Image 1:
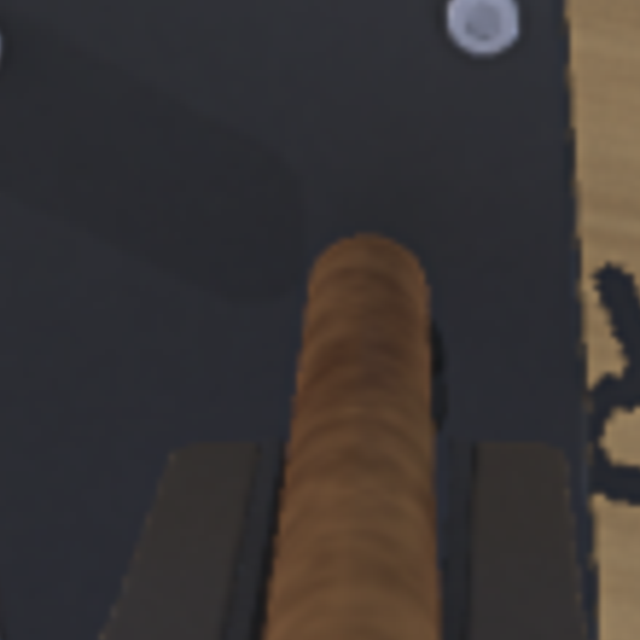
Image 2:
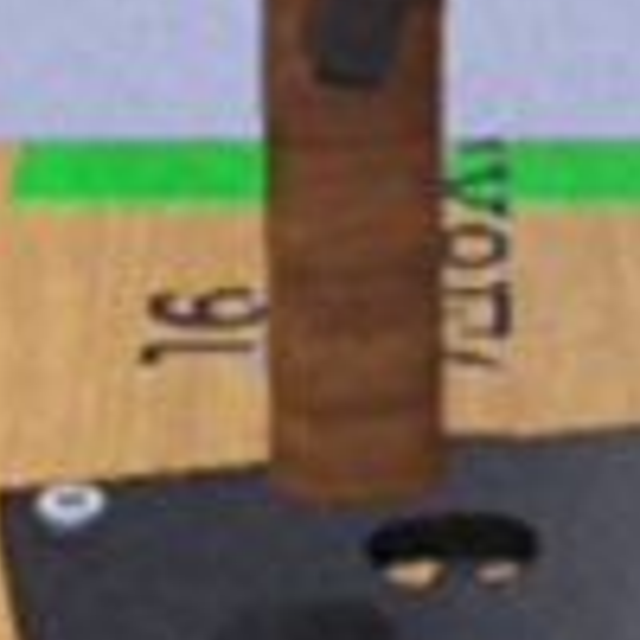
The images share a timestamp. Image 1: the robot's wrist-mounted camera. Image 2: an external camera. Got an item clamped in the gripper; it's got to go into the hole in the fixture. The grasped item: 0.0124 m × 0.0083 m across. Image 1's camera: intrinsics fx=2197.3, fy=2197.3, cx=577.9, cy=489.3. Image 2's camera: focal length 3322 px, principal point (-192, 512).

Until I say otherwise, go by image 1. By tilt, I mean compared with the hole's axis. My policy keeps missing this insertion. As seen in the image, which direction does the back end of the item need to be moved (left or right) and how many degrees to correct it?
Left, 4 degrees
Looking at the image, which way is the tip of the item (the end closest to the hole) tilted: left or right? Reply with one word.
left
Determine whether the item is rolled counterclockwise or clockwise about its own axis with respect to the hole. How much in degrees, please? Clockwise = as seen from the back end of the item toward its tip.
3° clockwise
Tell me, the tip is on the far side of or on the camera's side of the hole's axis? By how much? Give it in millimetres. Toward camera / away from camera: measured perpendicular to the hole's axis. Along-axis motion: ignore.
7 mm to the camera's side
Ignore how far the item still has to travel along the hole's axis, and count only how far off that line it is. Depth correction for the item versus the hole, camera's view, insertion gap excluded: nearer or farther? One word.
farther
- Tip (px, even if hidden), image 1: (369, 316)
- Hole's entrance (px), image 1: (388, 377)
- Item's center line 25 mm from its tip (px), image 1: (363, 444)
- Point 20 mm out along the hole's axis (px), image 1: (364, 478)
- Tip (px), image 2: (357, 477)
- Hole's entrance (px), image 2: (452, 546)
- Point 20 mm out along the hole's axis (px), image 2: (458, 303)
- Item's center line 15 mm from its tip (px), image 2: (355, 285)
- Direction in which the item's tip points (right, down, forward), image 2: [0.09, 0.88, 0.47]
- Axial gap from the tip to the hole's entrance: 7 mm
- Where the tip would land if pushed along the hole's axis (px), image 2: (356, 557)
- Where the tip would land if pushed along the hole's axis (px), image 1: (377, 287)
